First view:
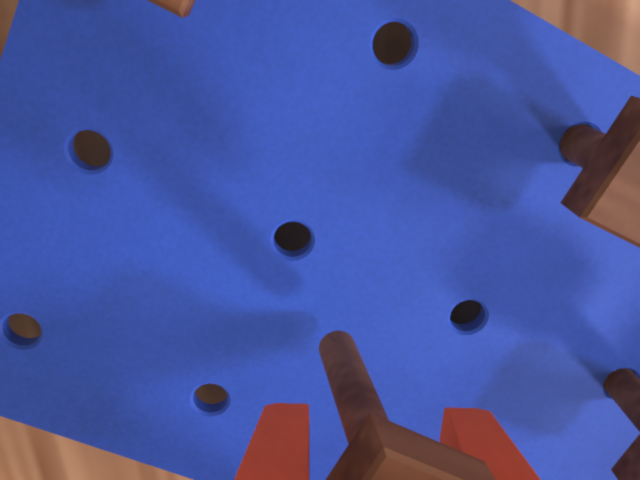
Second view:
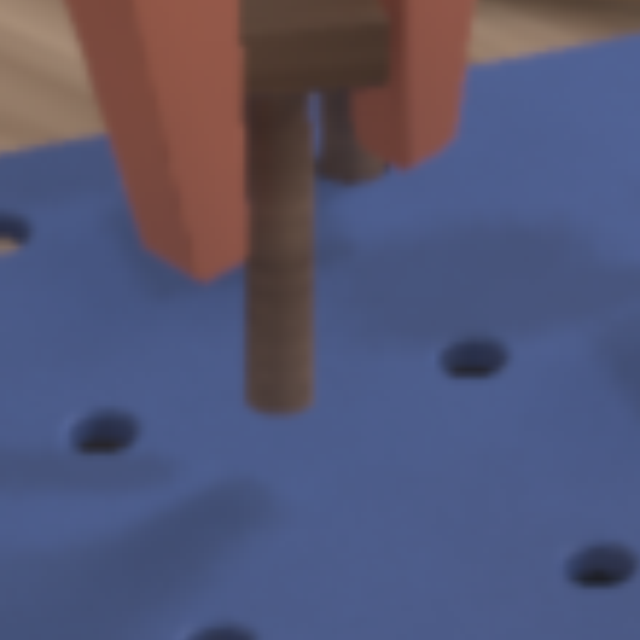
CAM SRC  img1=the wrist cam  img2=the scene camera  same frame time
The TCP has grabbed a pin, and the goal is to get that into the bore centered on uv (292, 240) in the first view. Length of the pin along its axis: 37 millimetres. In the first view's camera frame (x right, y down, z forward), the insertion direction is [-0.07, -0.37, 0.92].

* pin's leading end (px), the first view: [336, 347]
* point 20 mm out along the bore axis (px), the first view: [296, 301]
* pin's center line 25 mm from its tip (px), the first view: [376, 453]
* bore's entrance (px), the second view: [101, 430]
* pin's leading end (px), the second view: [279, 399]
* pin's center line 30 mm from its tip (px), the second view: [276, 67]
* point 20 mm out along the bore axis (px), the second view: [87, 226]
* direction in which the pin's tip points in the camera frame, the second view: [-0.07, 0.85, 0.52]
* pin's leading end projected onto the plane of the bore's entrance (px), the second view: [283, 469]
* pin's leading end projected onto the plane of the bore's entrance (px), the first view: [332, 324]
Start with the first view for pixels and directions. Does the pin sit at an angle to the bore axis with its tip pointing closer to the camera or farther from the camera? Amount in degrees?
farther, 2 degrees
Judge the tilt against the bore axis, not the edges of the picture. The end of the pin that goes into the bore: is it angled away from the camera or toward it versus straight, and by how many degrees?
Away from the camera, 2°
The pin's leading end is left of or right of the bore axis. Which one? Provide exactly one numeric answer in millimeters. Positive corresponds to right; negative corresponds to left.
5
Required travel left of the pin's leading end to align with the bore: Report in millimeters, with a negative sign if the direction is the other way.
5
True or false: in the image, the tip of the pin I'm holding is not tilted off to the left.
False
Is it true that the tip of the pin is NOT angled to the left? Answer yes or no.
no
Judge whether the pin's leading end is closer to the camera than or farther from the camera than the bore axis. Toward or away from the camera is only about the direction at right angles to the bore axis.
farther
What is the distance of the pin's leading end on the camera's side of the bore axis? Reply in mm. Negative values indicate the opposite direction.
-15
